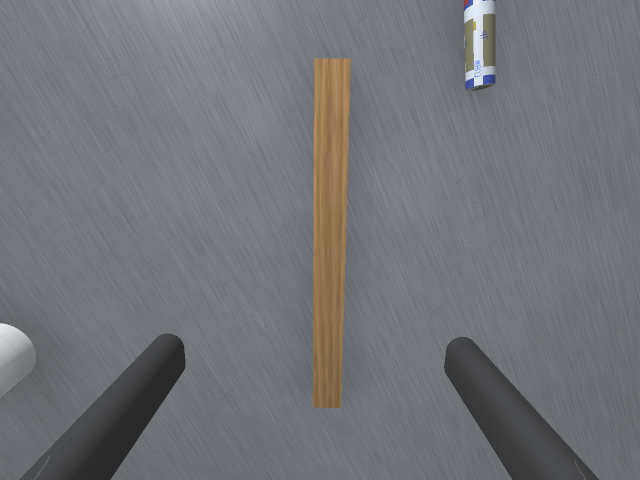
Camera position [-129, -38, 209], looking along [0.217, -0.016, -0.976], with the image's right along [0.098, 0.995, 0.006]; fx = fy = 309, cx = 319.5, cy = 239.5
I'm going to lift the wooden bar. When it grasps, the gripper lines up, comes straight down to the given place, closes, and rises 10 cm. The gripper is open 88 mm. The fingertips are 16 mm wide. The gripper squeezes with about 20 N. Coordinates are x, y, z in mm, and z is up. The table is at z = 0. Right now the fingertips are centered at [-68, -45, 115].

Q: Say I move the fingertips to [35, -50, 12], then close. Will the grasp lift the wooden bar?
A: Yes.

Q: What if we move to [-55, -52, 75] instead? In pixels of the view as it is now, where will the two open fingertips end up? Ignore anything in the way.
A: [212, 330] and [397, 333]

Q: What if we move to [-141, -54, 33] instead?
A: [208, 150] and [368, 153]
